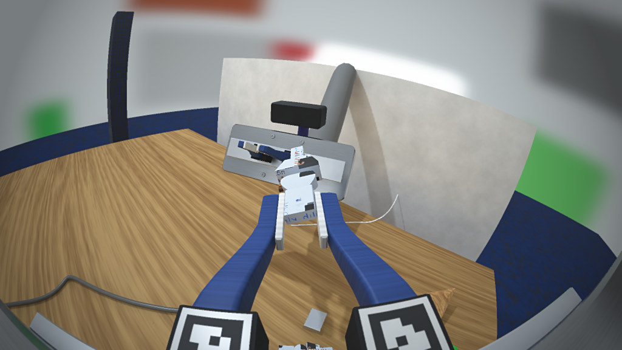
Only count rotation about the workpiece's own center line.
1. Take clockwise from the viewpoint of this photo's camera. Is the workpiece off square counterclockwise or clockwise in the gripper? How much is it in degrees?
Counterclockwise, 12 degrees
